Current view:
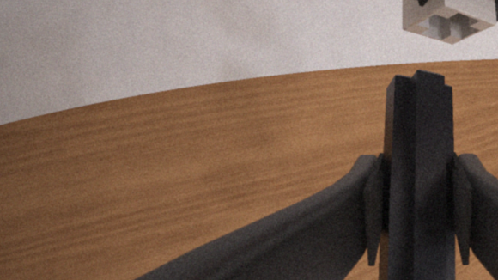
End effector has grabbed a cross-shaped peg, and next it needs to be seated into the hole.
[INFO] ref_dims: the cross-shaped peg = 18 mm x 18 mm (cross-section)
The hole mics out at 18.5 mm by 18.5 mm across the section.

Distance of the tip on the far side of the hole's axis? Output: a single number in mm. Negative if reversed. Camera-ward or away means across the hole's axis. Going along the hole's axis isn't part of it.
1.5

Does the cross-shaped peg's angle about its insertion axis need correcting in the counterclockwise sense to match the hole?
No.

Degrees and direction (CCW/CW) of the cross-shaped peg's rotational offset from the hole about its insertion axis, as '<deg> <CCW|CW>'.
15.1 CCW

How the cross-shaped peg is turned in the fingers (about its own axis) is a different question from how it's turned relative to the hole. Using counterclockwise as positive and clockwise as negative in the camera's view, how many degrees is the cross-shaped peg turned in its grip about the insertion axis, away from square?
-21.2°

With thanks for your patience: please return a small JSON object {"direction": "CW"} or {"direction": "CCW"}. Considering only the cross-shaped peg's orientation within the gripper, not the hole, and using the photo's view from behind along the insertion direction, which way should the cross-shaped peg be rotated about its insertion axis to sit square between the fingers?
{"direction": "CCW"}

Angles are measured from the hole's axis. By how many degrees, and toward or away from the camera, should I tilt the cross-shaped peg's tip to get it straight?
13.3 degrees, toward the camera.

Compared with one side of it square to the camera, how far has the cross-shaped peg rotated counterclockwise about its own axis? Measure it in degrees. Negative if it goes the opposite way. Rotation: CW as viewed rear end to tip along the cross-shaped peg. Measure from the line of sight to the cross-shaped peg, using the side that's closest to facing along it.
-20.9

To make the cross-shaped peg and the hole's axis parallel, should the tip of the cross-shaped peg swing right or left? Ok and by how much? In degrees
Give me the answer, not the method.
0.5 deg left
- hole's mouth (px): (449, 27)
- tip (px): (419, 83)
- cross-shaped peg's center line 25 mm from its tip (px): (418, 163)
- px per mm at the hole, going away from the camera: 1.4
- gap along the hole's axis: 17.9 mm
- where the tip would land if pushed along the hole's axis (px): (418, 30)
